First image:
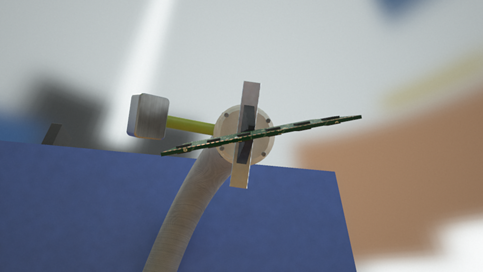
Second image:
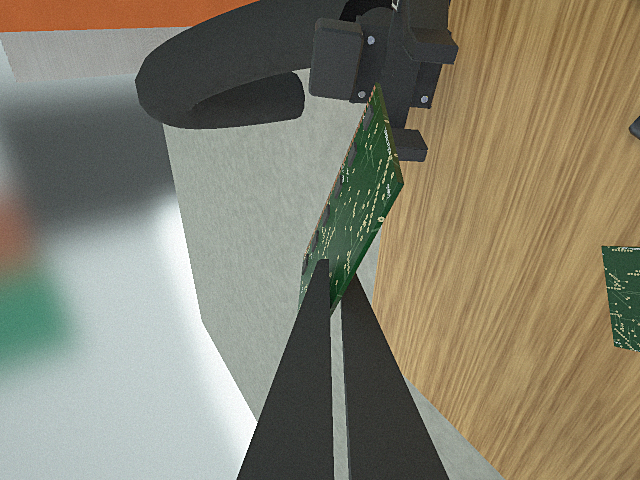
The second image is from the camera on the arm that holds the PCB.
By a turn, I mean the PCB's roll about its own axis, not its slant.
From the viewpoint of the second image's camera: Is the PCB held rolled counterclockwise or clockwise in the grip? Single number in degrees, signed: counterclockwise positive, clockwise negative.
-18
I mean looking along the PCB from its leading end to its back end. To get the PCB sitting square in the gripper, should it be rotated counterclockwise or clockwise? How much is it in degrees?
18° clockwise
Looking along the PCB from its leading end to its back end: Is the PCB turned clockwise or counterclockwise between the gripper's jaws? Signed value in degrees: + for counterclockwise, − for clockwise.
18
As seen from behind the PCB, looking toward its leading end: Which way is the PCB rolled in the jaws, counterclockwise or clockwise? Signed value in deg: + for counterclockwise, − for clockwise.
-18
